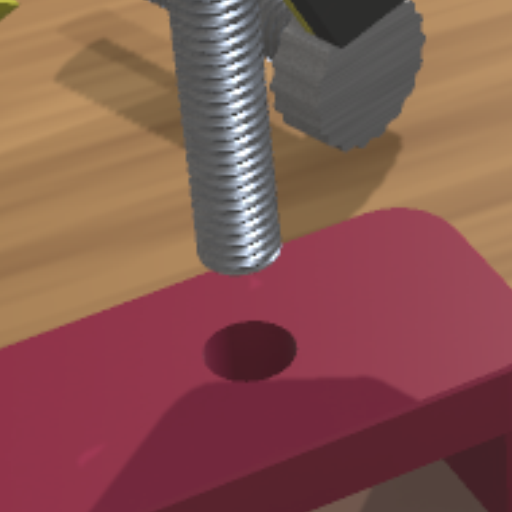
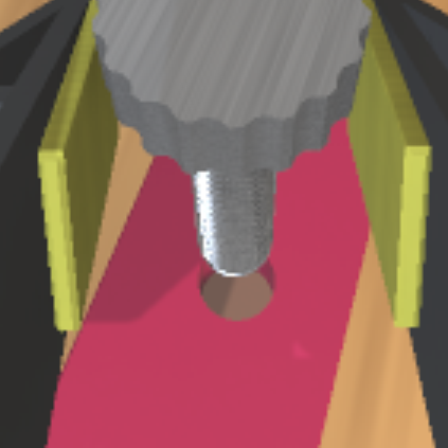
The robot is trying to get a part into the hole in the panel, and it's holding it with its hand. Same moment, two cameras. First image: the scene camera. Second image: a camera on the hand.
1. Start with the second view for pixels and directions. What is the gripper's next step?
It's lined up and straight, so slide it straight in.
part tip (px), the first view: [239, 251]
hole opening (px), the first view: [249, 351]
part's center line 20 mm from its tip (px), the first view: [219, 66]
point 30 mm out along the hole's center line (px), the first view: [221, 83]
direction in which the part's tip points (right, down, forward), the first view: [0.07, 0.69, 0.72]
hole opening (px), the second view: [236, 279]
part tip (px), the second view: [235, 240]
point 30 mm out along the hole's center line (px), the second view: [234, 162]
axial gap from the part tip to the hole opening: 12 mm
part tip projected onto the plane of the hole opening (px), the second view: [236, 279]
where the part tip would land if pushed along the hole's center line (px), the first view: [250, 351]
